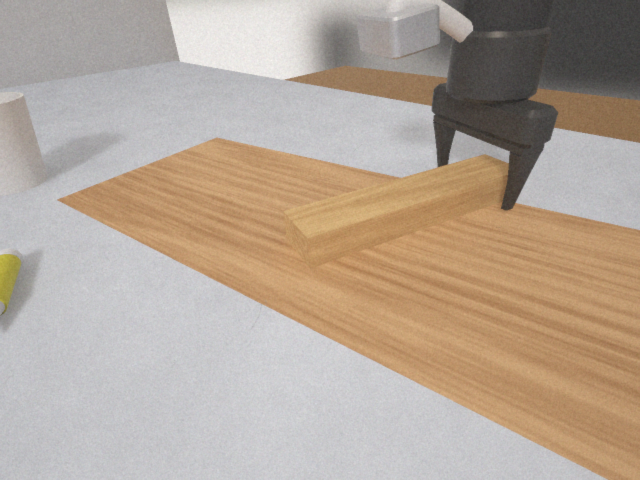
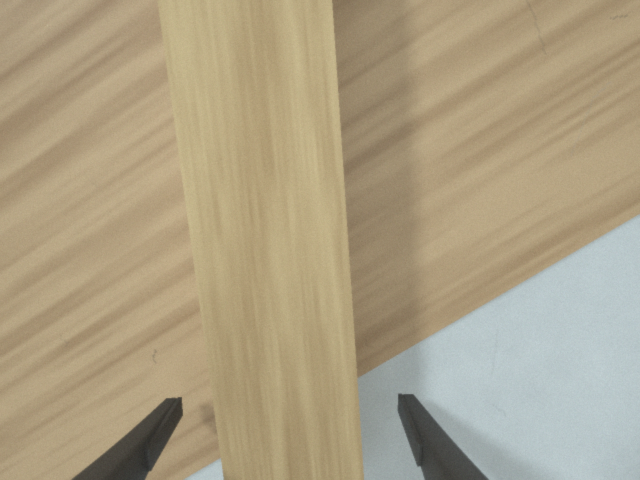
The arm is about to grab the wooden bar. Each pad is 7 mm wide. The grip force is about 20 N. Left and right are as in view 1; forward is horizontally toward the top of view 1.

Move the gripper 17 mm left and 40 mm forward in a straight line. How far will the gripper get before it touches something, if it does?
About 17 mm
